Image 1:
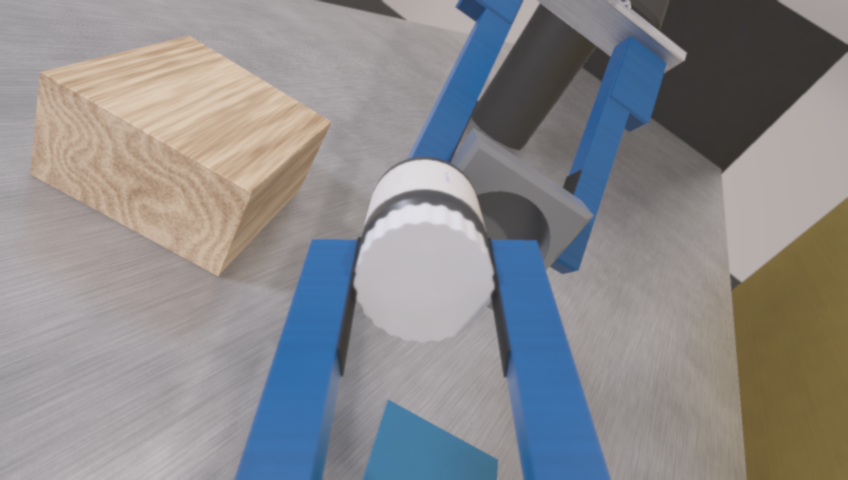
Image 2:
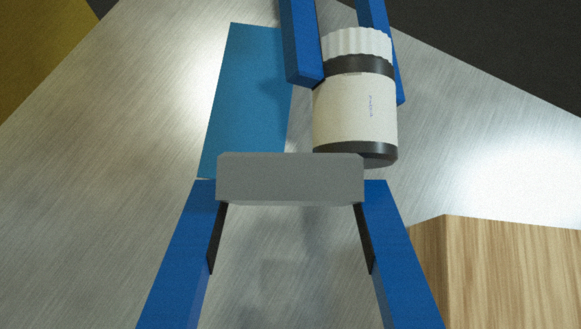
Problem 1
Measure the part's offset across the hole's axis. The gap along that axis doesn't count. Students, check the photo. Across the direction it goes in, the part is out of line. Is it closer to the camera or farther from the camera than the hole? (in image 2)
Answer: Farther

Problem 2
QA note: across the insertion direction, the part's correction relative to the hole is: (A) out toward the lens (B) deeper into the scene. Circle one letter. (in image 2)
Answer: A

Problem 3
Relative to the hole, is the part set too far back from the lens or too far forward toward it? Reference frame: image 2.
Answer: Too far back from the lens, 4 mm.

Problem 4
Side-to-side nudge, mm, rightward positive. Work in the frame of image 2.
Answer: -30 mm
